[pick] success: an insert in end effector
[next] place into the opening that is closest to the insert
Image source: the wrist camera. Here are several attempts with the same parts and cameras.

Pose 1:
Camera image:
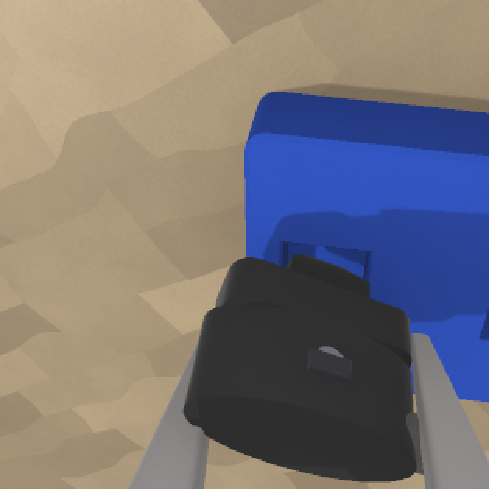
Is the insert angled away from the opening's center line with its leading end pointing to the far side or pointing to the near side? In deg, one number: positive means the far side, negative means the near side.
0
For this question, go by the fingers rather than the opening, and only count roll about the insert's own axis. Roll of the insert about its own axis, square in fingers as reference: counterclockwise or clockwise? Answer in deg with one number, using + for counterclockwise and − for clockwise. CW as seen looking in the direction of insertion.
-23

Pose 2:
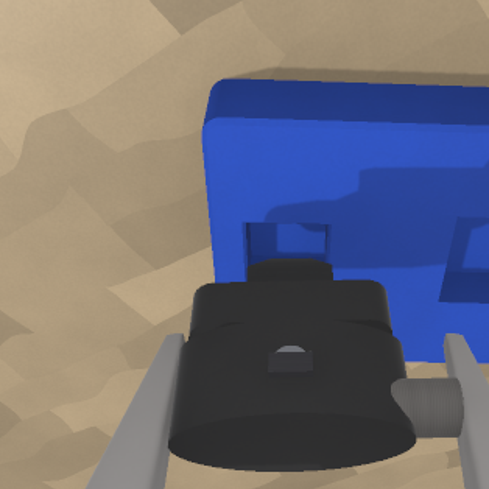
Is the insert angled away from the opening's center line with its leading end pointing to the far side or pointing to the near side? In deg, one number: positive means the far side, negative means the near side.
-1
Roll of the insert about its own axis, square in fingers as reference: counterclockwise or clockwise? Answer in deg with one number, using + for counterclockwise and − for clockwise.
0

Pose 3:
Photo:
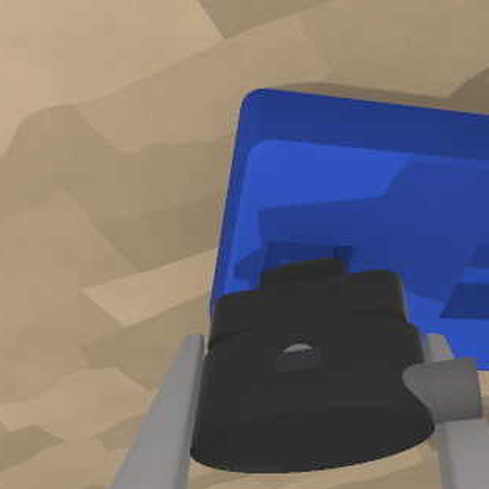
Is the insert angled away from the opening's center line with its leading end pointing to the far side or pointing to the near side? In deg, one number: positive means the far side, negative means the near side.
+7
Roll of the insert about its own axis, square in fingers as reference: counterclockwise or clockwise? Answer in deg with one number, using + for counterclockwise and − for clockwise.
+12

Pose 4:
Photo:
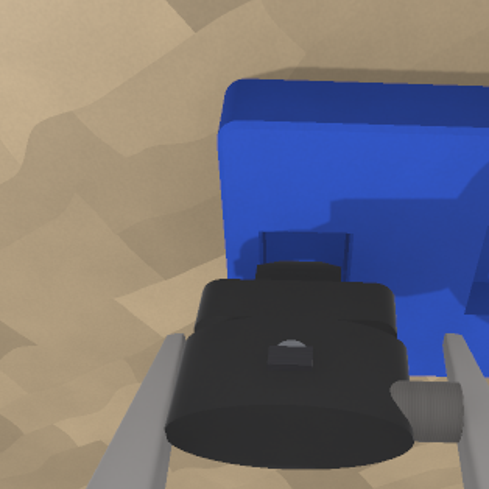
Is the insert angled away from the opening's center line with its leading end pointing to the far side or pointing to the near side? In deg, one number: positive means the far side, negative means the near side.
+2
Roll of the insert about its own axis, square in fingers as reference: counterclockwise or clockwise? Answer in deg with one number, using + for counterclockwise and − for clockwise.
0

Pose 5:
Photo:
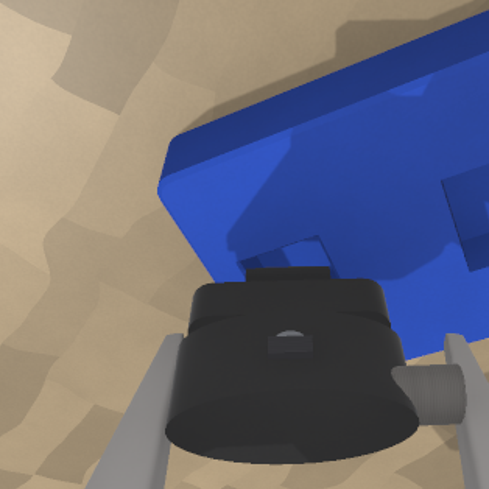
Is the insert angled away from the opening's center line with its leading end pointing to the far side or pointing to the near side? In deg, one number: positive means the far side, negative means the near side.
+6
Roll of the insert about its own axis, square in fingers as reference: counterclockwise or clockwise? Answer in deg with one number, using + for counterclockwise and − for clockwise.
0

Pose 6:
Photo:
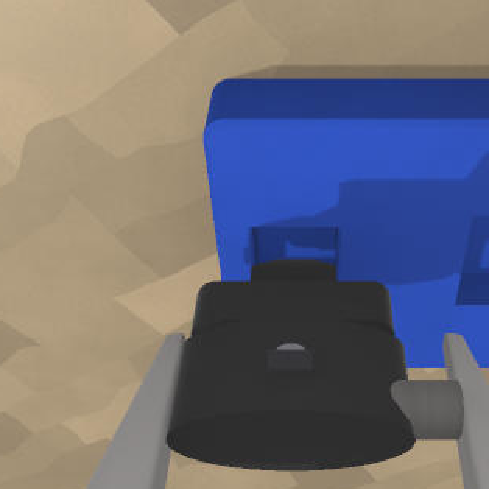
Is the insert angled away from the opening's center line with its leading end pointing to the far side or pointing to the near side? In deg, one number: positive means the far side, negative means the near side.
0
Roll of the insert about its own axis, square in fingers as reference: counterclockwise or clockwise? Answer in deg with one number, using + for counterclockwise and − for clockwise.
0

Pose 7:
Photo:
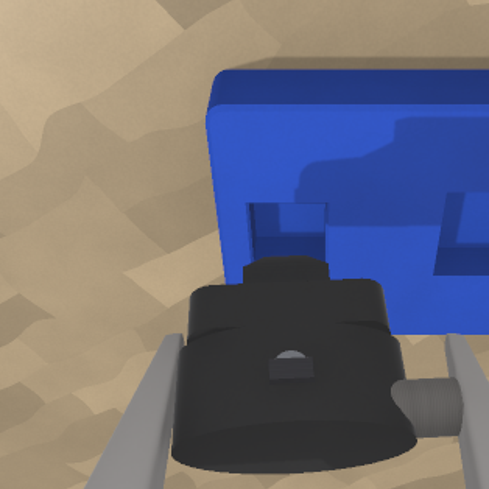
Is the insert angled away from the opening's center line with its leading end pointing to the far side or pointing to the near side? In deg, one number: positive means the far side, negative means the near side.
-4
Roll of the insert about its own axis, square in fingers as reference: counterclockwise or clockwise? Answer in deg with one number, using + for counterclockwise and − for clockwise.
0

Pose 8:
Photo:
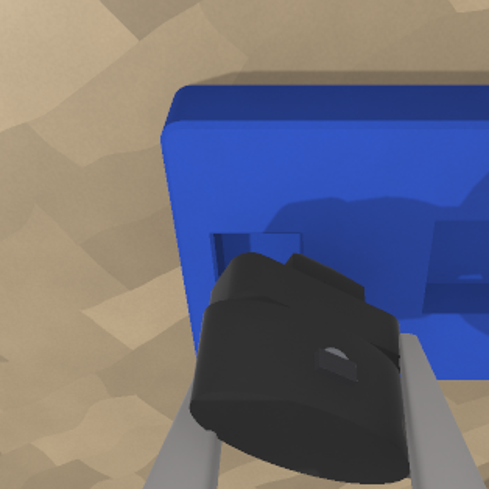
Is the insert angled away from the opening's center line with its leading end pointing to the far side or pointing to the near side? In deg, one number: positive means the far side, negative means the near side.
-3
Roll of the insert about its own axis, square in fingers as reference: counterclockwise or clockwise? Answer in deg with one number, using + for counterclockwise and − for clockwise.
-32
